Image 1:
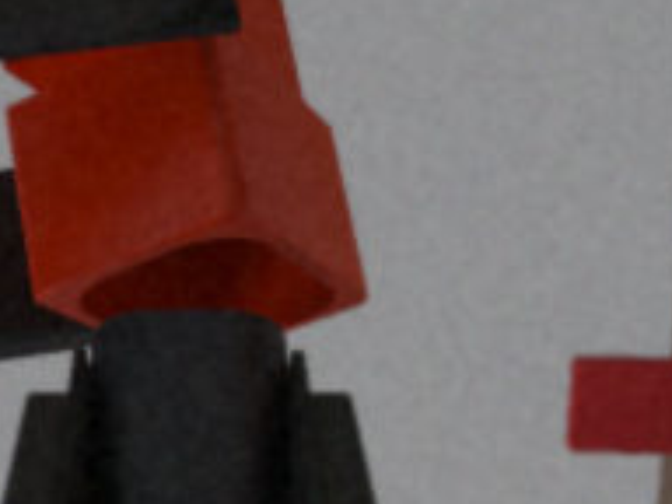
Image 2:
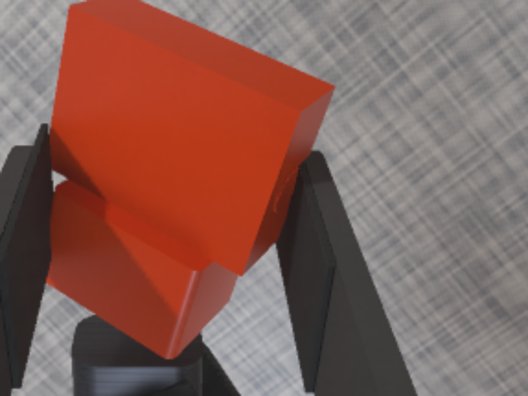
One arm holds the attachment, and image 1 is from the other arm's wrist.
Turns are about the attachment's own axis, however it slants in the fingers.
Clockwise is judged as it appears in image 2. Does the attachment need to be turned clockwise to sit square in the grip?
no

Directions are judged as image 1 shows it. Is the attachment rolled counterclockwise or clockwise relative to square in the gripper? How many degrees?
31.8° counterclockwise

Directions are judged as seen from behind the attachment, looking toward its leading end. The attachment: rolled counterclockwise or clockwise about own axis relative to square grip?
clockwise
